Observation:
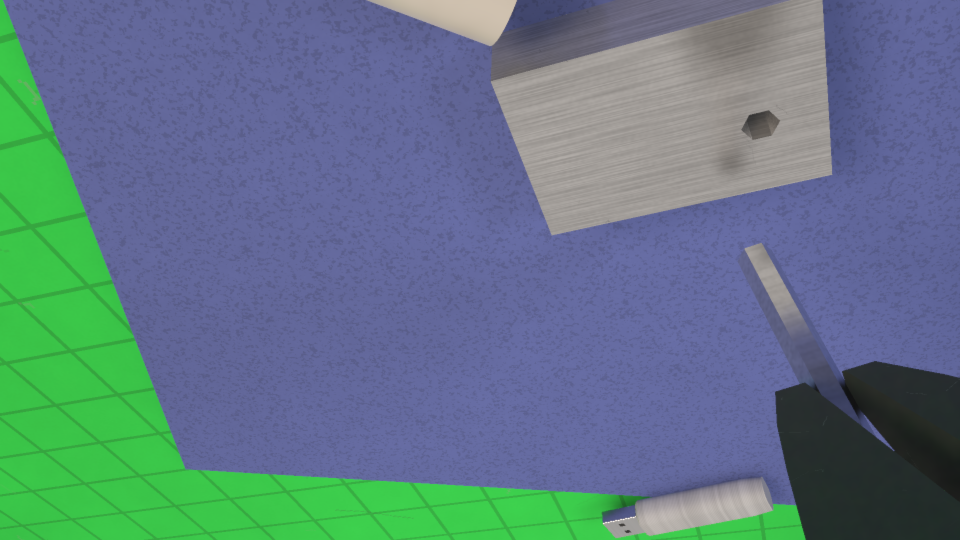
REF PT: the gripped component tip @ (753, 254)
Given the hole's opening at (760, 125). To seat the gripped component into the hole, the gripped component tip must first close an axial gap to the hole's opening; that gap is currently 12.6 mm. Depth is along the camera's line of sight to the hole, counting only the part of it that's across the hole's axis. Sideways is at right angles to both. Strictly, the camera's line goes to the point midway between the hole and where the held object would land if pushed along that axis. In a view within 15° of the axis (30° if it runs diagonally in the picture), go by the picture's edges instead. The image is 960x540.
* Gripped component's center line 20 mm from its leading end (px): (796, 335)
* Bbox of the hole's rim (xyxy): [742, 110, 779, 139]
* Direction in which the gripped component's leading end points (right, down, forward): [-0.13, -0.69, 0.71]
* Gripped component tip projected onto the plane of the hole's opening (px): (741, 207)
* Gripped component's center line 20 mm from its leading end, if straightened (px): (775, 340)
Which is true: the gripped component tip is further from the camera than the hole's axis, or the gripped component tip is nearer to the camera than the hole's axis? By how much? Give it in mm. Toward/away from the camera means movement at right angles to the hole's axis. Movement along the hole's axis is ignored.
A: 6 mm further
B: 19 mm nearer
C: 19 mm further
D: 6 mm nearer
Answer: C
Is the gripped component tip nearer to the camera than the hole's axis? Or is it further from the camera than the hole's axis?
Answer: Further
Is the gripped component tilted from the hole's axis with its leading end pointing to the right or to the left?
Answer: Left
